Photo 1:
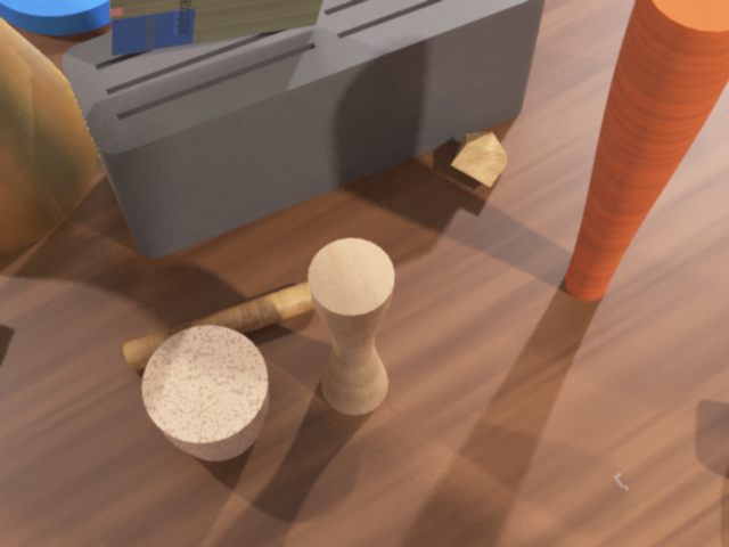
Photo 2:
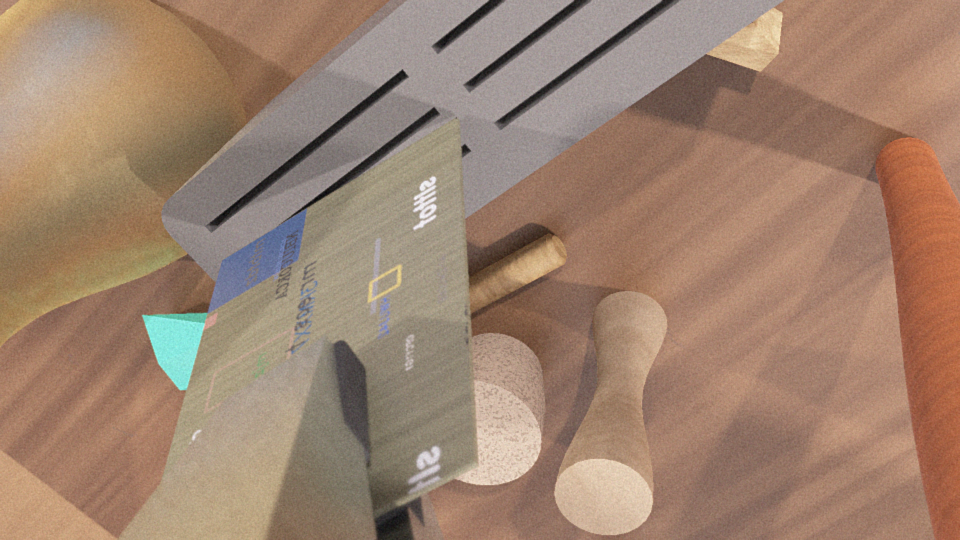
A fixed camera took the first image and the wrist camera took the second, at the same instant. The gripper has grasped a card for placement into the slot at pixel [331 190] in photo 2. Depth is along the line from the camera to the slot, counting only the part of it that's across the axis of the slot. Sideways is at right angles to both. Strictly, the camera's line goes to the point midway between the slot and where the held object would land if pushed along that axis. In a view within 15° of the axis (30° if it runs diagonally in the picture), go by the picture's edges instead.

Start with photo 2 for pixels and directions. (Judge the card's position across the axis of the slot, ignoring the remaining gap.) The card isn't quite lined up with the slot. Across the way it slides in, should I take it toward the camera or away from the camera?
away

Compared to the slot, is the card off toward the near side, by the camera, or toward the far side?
Toward the near side, 3.5 mm.

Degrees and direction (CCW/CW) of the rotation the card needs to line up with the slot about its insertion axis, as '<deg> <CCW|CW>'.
8 CCW

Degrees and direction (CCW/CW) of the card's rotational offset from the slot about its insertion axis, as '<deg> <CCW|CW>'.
8 CW

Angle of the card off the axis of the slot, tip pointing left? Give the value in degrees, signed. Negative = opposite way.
14

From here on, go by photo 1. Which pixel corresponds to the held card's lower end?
x=216, y=39

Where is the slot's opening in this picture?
x=206, y=56

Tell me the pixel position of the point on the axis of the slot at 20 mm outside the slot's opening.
x=195, y=4

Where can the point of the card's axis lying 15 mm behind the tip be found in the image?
x=220, y=8

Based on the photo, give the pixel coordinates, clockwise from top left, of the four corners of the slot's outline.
x=107, y=89, x=298, y=19, x=301, y=24, x=109, y=94

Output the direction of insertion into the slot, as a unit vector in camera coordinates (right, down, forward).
[-0.01, 0.45, 0.89]

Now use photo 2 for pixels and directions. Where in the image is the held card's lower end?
x=336, y=192

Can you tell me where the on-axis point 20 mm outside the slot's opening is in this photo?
x=295, y=238

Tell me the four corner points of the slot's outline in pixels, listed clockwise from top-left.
x=236, y=256, x=432, y=108, x=438, y=116, x=243, y=263

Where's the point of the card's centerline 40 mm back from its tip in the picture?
x=319, y=324

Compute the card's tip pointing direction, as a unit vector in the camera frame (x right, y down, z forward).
[-0.04, -0.57, 0.82]

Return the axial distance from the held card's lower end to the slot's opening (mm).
5.2 mm

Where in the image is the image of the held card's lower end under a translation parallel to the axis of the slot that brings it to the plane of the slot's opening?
x=345, y=180

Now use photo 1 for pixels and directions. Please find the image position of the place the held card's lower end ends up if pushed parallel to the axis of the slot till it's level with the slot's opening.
x=218, y=51
